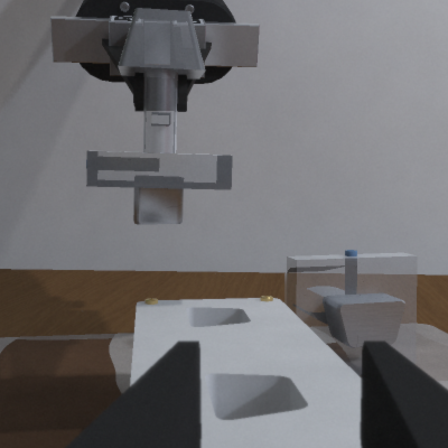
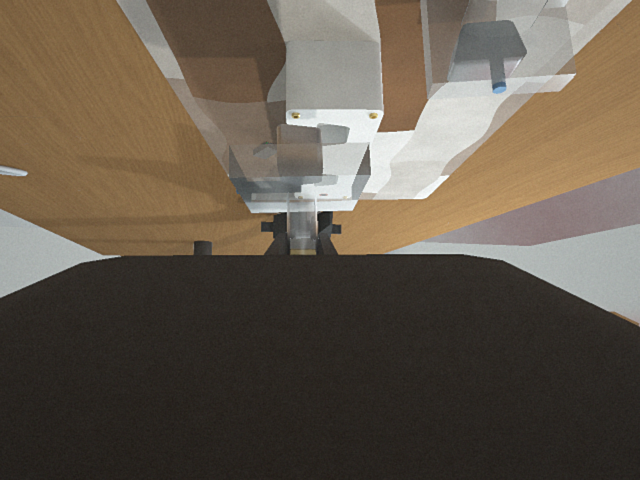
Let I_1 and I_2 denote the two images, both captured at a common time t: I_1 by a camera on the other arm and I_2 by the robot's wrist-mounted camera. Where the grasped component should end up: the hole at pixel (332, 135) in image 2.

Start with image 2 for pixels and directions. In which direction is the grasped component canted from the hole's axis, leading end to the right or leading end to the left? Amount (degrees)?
Left, 1°
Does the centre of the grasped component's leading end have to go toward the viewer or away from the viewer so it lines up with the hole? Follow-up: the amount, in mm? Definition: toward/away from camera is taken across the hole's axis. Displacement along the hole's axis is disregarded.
Away, 56.0 mm
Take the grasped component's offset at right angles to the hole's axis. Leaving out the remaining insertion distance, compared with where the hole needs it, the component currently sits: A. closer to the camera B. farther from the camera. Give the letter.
A
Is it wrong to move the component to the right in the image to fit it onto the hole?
No
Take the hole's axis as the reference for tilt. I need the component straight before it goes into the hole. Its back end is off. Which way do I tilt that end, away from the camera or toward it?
Toward the camera.
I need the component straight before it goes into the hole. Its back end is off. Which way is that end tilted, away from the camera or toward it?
Away from the camera.
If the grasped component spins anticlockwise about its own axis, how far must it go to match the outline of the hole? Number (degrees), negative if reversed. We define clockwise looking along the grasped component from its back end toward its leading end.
0
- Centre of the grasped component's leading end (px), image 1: [158, 220]
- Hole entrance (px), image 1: [217, 315]
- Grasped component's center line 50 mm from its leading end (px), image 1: [160, 98]
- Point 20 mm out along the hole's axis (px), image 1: [217, 257]
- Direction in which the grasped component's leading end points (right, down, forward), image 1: [-0.03, 1.00, 0.07]
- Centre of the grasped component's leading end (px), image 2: [300, 138]
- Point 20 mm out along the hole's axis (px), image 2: [332, 166]
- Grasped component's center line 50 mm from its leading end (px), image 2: [302, 246]
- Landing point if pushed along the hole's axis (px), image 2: [300, 82]
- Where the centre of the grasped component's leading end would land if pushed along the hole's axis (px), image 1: [158, 289]
